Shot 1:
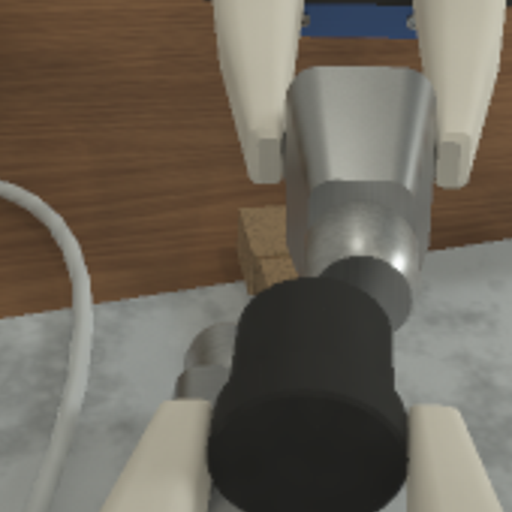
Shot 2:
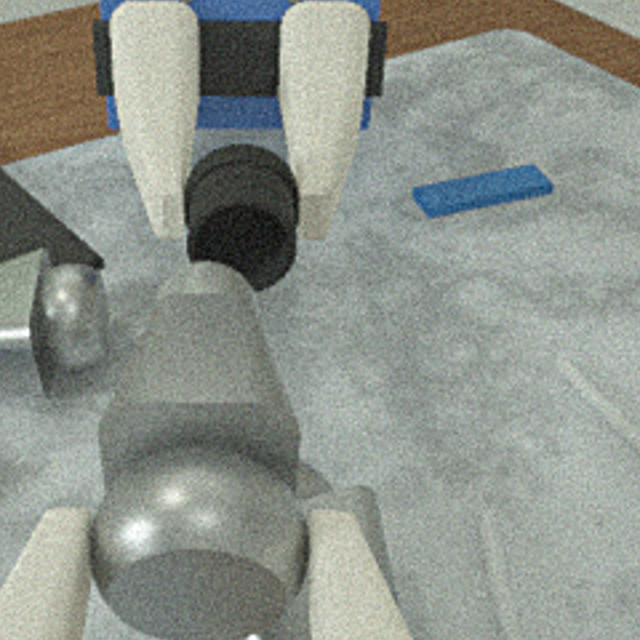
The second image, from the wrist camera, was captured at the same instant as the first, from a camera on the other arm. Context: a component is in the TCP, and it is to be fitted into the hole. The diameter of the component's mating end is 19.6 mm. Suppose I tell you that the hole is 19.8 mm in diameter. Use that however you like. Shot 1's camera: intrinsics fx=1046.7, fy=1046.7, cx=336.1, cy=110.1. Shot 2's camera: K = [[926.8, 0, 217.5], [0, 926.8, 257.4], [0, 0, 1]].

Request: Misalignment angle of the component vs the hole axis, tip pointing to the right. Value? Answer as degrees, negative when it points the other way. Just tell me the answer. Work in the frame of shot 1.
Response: 0

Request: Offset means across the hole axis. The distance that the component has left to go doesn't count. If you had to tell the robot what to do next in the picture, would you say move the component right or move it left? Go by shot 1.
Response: I'd say move it left.

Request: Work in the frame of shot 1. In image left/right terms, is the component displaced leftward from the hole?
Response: No

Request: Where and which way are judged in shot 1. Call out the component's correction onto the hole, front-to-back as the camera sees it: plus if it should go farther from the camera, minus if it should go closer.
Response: -3.2 mm

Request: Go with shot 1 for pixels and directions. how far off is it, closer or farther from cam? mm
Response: farther, 3.2 mm

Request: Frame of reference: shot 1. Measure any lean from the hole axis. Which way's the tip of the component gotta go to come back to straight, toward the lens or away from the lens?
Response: Away
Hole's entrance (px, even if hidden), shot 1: (314,335)
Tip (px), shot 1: (361,300)
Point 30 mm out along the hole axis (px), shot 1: (321,214)
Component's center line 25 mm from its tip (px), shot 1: (359,226)
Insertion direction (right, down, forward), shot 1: [-0.02, 0.51, -0.86]
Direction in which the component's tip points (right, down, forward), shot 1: [-0.01, 0.36, -0.93]
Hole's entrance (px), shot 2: (242,248)
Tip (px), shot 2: (207,293)
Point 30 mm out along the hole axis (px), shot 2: (243,333)
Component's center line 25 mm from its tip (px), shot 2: (204,389)
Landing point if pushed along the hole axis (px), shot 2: (208,261)
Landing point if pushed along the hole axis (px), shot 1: (361,353)
